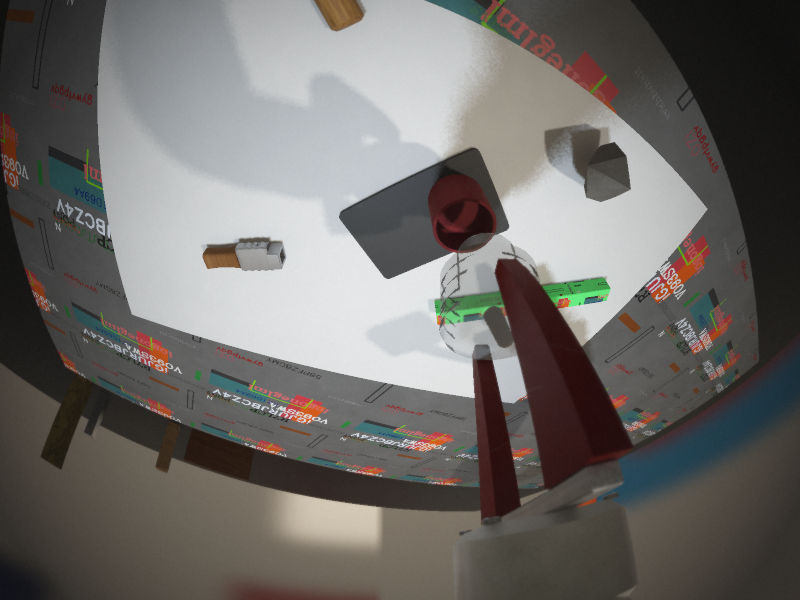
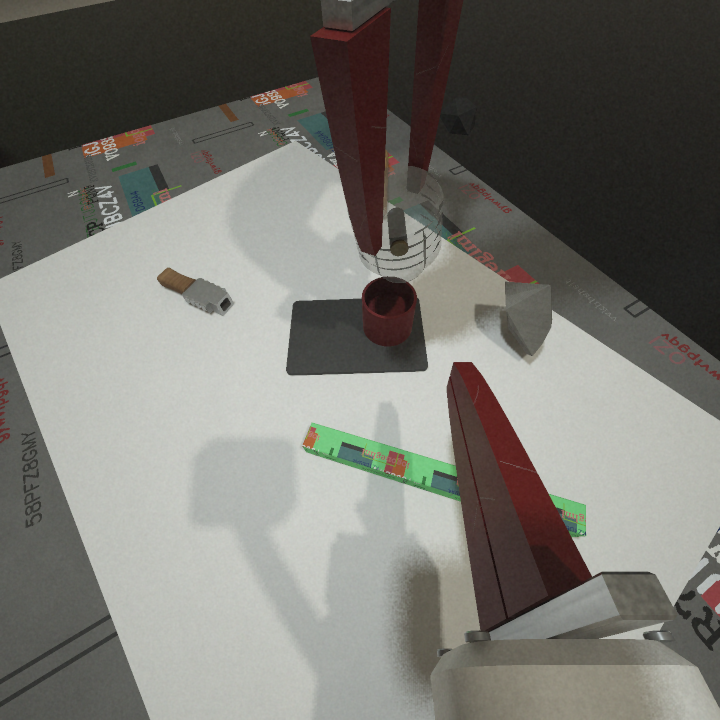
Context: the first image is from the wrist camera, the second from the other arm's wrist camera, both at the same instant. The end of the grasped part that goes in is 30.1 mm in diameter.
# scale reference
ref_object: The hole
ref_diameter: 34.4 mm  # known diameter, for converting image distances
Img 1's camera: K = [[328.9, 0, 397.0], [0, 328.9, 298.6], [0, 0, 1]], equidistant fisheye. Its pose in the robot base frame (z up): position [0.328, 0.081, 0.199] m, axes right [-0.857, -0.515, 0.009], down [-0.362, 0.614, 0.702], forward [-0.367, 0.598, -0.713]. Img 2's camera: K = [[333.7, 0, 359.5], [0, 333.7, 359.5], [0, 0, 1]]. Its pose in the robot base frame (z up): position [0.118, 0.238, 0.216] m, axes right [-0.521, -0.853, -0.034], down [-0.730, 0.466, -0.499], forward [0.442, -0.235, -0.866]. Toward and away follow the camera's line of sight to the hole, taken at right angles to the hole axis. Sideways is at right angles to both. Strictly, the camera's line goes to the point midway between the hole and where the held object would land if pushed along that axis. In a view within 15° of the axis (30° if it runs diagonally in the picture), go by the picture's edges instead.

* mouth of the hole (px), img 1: (465,227)
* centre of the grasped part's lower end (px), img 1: (485,253)
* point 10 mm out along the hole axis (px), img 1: (468,236)
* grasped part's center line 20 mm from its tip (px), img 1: (489,283)
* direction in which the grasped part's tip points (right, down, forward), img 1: [0.09, -0.79, 0.61]
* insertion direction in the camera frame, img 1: [-0.01, -0.70, 0.71]
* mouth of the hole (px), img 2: (389,296)
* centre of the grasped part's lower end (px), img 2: (401,264)
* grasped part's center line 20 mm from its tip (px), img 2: (398,240)
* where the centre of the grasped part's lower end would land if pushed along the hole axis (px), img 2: (398,296)
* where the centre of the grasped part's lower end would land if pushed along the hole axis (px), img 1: (474,223)

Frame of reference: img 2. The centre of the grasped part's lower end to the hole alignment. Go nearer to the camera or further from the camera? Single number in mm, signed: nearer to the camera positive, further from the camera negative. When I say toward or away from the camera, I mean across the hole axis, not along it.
1

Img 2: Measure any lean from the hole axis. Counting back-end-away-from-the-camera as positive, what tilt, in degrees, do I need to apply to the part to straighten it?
5 degrees

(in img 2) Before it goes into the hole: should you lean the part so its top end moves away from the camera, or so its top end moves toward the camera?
away

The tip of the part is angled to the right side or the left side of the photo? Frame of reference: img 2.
It is angled to the right side.

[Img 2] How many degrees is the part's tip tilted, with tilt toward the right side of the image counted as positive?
8°

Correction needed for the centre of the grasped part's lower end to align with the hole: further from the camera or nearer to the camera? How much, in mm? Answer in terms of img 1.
0 mm
